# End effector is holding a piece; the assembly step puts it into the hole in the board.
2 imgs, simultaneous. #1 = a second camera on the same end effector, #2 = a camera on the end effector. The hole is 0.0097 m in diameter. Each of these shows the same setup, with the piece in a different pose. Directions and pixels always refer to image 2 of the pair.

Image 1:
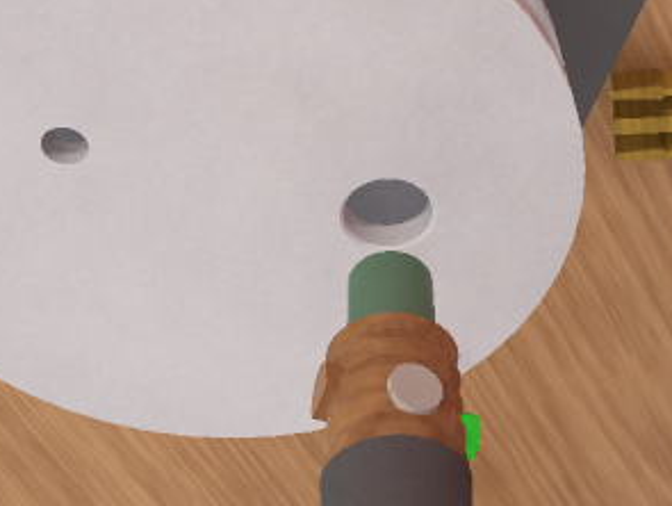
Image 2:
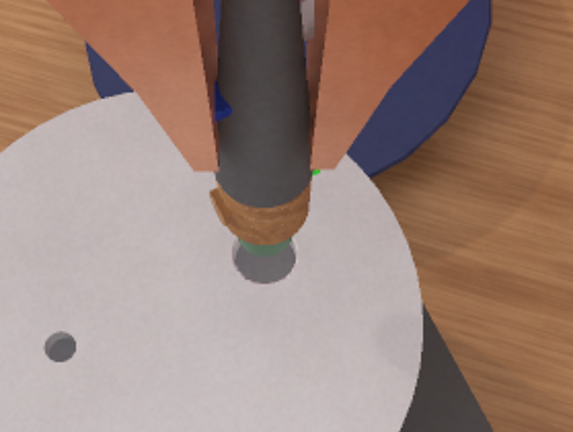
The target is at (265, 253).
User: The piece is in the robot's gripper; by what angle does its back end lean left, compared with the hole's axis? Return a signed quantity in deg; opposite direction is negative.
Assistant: 0.0
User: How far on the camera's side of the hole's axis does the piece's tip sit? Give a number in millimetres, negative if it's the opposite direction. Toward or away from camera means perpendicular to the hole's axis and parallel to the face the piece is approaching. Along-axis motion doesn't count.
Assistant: 0.0
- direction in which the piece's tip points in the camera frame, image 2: [0.01, 0.26, 0.97]

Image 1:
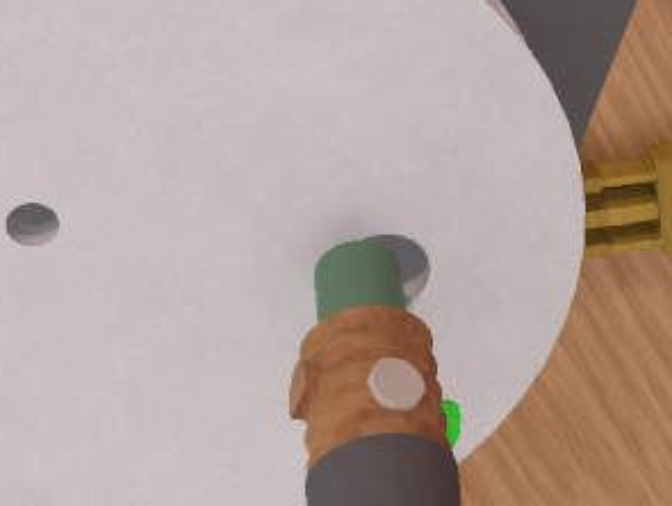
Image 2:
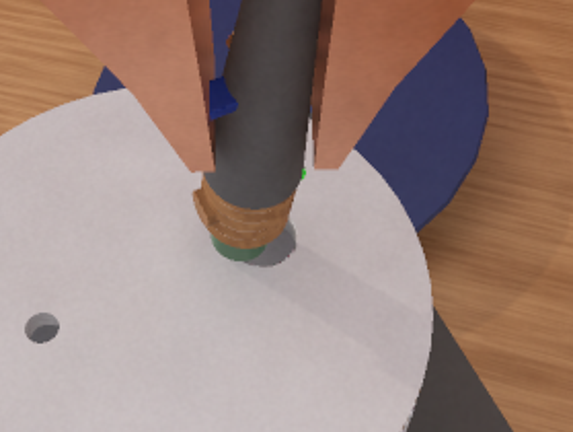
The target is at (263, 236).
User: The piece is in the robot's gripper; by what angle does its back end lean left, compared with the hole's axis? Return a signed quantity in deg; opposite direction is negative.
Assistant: -5.8
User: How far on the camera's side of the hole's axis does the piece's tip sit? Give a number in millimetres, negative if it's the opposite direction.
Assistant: 0.3
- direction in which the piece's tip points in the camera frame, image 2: [-0.09, 0.28, 0.96]

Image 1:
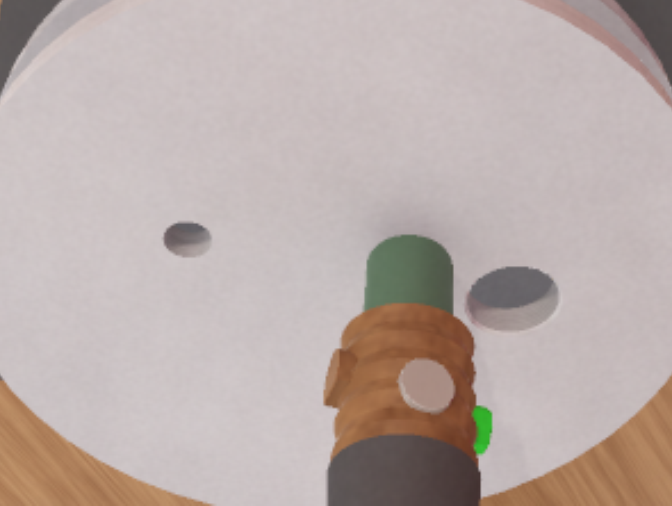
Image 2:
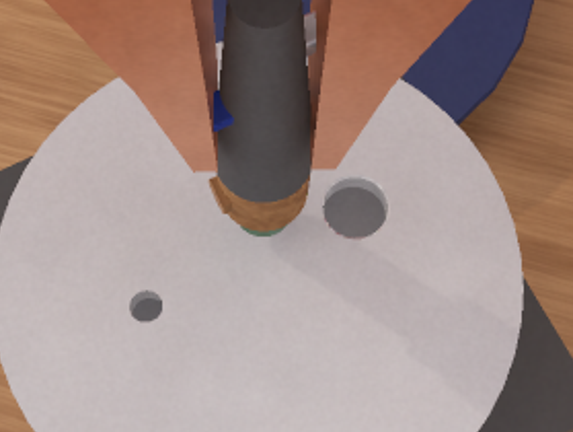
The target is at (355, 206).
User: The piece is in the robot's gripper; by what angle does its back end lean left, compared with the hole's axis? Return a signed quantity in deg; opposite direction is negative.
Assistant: -1.2
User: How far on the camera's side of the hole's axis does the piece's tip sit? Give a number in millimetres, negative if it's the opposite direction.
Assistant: 2.7
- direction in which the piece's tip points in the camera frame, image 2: [0.00, 0.16, 0.99]

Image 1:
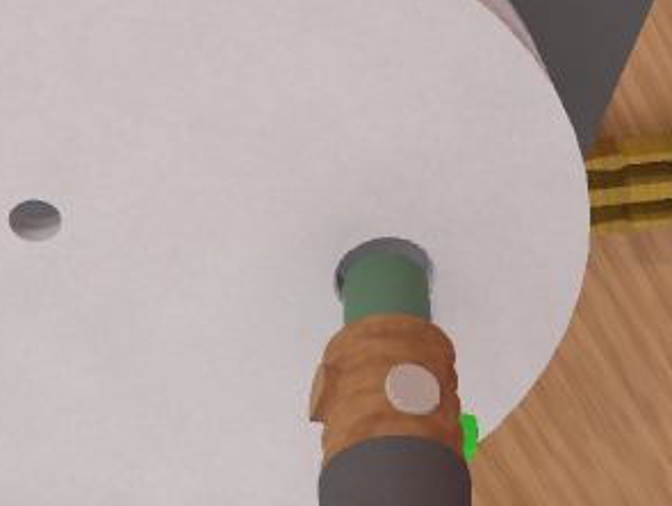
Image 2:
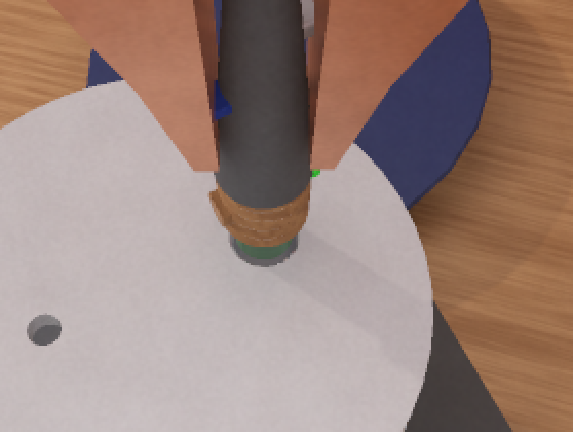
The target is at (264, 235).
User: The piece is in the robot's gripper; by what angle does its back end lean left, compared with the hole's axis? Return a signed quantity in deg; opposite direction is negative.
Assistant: -0.2
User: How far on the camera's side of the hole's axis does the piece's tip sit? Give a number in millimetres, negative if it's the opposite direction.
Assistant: 0.0
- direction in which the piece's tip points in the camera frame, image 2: [0.01, 0.27, 0.96]
